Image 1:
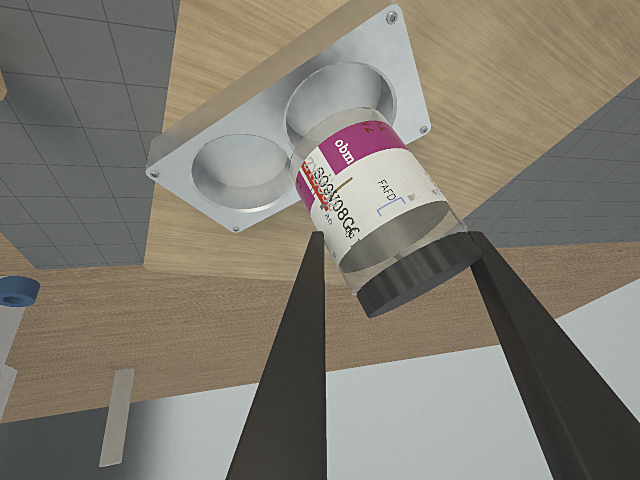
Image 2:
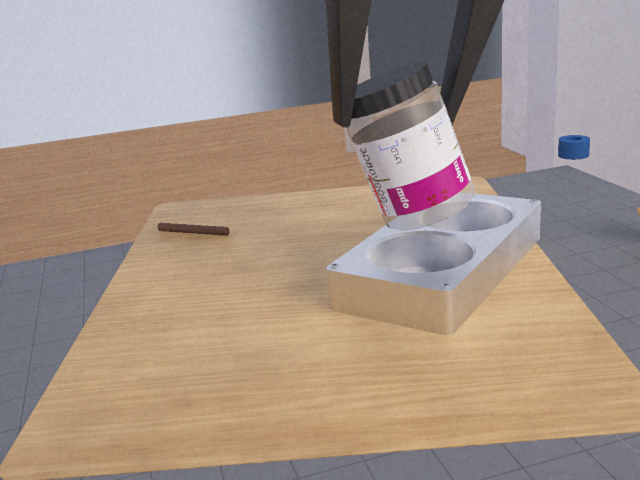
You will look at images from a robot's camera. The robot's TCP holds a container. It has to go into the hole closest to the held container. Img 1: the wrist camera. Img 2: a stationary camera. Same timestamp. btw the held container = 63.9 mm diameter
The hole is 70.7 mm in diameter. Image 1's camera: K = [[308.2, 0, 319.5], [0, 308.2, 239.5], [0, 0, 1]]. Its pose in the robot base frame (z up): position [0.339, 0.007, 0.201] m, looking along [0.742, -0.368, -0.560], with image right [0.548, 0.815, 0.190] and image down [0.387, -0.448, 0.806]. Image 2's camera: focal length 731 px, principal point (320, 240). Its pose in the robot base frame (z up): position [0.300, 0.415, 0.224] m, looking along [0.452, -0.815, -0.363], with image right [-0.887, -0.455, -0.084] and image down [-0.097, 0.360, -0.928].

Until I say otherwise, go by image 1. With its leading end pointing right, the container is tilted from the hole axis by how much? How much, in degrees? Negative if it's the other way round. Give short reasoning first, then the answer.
Leading end at (336, 151)
50 mm back along its center line: (379, 219)
If it were straight, that would be at (359, 216)
The difference has a component of 18.7 px right
At about 1.97 px/mm, that's 18.7 / 1.97 = 9.5 mm
Its back end leans asin(9.5 / 50) = 11° that way, so its leading end points left
Final answer: -11
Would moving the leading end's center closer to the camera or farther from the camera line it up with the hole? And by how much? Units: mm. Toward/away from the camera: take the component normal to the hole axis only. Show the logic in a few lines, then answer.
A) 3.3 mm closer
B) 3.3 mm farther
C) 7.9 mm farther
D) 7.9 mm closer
Image 1: leading end at (336, 151), hole at (340, 122)
Image 2: leading end at (430, 208), hole at (420, 250)
Let g be the gap along the axis, d the offset away from image 1's camera, and s the offset to the right in image 1
s ≈ -8.3 mm
In image 1 it looks 14.1 mm out along the axis: 0.6 g + 0.8 d + 0.03 s = 14.1
In image 2 it looks 27.9 mm out along the axis: 0.92 g + 0.22 d - 0.31 s = 27.9
Solving: g = 28.3 mm, d = -3.3 mm
Final answer: B
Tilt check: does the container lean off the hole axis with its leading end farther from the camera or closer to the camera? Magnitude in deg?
Closer, 14°
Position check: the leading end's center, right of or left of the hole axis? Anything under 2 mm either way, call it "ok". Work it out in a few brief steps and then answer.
Leading end at (336, 151), hole at (340, 122)
Gap along the axis ≈ 28.2 mm
Pushed straight in, it lands at (327, 123)
Its miss has a component of 13.1 px left
Scale that way ≈ 1.58 px/mm
Offset = 13.1 / 1.58 = 8.3 mm
Final answer: Left
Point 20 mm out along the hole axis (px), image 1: (348, 141)
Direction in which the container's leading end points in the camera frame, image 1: [-0.44, -0.82, 0.37]
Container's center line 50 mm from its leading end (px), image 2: (404, 141)
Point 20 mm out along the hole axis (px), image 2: (419, 223)
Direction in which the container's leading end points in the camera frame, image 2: [0.39, 0.87, 0.32]
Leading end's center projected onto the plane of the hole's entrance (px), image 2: (431, 247)
